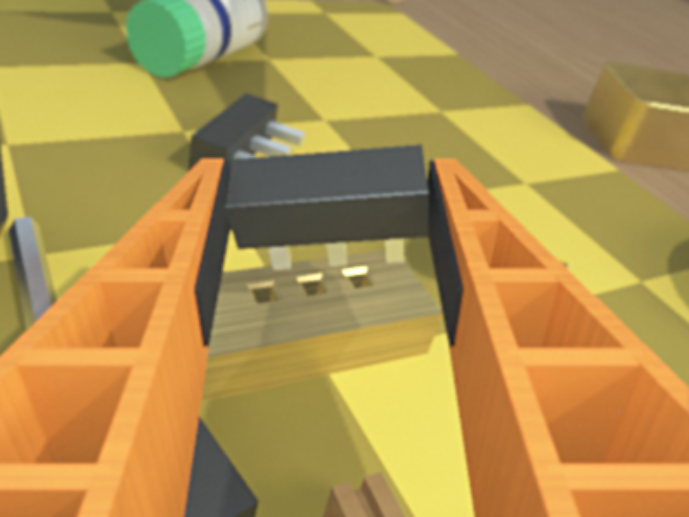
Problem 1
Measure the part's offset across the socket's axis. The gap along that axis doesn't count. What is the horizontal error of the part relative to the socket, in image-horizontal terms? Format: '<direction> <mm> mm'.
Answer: right 3.9 mm

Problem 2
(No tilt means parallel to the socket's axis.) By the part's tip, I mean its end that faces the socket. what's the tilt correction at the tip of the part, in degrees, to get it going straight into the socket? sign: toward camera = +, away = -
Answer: +15°

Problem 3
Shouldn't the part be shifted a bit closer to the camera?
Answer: No

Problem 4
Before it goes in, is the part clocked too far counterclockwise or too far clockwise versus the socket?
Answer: clockwise

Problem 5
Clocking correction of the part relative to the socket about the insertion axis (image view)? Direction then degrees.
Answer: CCW 23 deg

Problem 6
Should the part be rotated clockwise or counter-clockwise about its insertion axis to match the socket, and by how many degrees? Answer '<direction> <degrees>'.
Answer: counter-clockwise 23

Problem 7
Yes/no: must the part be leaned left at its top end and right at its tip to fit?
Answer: no
